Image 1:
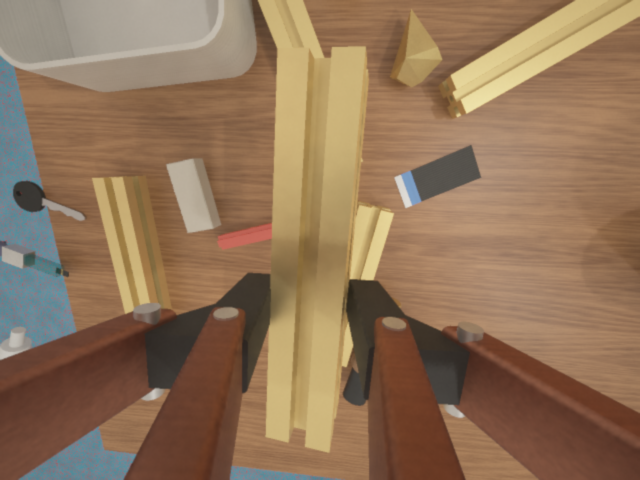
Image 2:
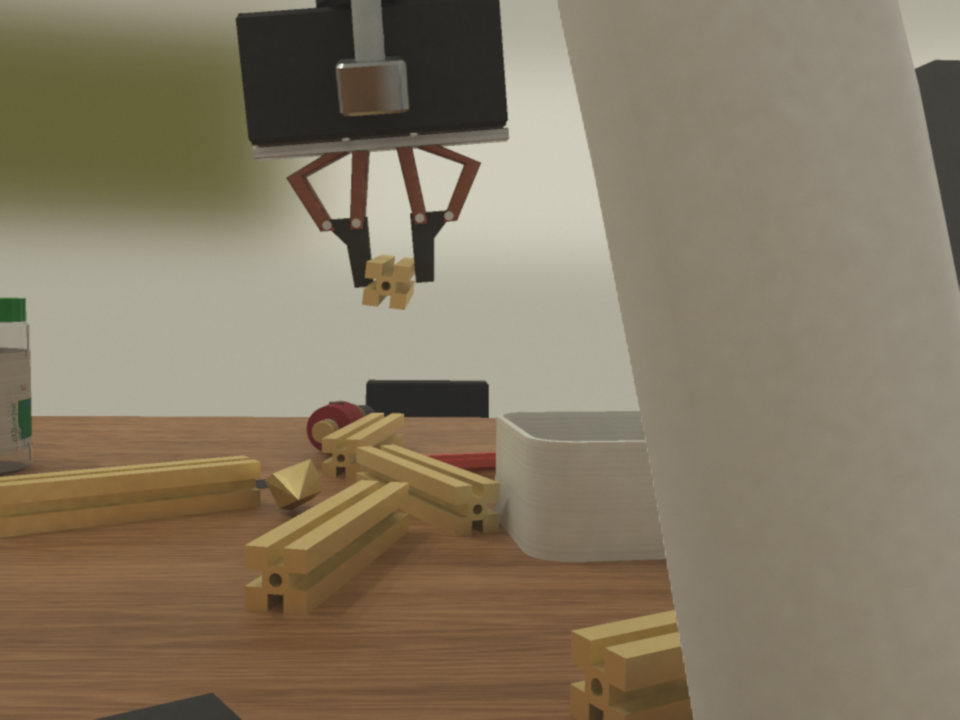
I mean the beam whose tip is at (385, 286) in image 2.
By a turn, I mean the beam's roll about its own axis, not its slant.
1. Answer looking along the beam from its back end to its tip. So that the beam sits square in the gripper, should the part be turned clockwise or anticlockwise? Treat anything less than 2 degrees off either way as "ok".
Clockwise
